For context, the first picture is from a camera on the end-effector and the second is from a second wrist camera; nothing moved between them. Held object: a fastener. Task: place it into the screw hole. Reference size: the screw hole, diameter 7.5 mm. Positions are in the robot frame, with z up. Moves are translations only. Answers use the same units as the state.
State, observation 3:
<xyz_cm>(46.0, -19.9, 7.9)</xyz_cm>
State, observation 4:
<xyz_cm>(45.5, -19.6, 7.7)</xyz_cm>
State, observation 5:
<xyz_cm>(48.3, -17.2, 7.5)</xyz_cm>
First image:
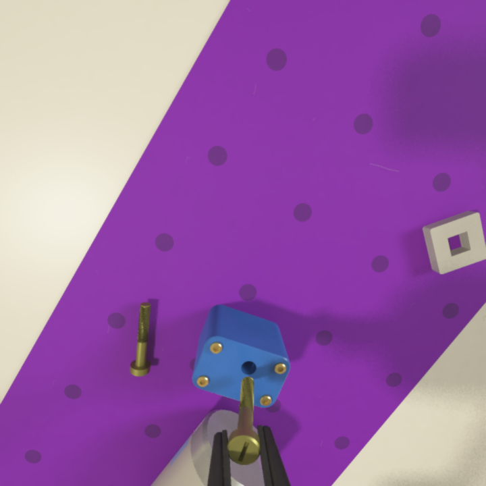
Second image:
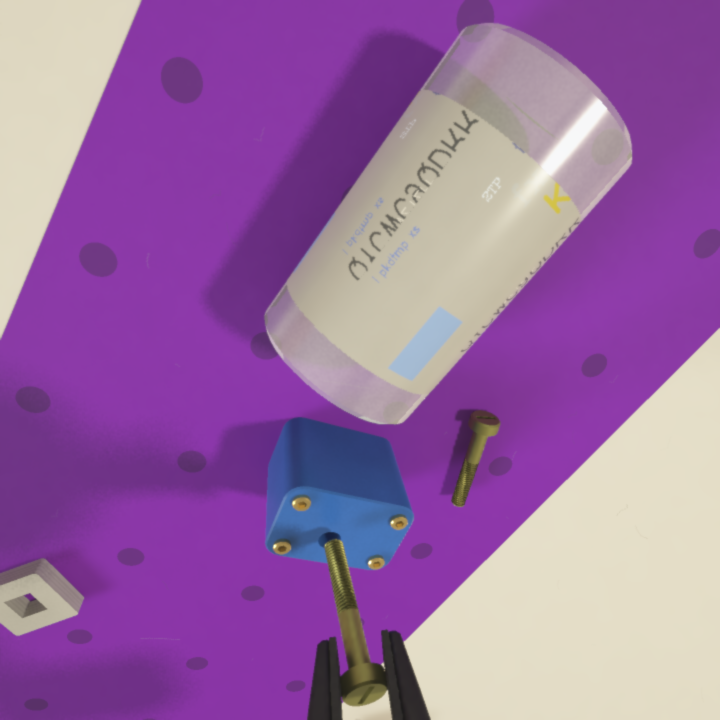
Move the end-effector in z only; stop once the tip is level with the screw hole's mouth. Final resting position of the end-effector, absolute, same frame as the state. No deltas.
(48.3, -17.2, 7.0)
